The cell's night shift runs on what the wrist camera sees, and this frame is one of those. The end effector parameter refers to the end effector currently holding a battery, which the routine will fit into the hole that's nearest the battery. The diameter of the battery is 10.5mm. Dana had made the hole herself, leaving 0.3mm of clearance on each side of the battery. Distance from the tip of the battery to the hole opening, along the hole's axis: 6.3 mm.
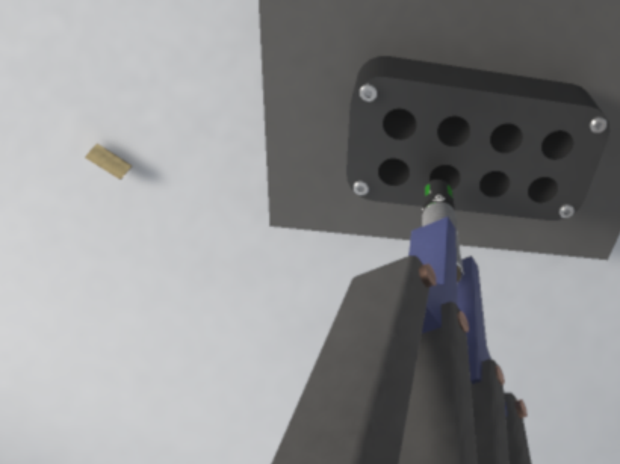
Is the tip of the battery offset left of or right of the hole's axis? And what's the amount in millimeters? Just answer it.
3.1 mm left

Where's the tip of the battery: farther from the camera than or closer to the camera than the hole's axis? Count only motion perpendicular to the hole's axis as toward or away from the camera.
Farther

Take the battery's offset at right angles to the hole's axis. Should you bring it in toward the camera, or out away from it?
In toward the camera

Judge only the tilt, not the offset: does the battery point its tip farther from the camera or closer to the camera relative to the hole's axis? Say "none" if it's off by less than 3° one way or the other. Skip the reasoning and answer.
none
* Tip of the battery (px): [437, 192]
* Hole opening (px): [444, 178]
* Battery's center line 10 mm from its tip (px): [438, 208]
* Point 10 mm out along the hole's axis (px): [446, 193]
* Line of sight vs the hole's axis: 30°
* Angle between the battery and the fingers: 4°
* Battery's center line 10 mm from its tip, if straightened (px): [438, 208]
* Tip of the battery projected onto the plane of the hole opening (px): [436, 183]
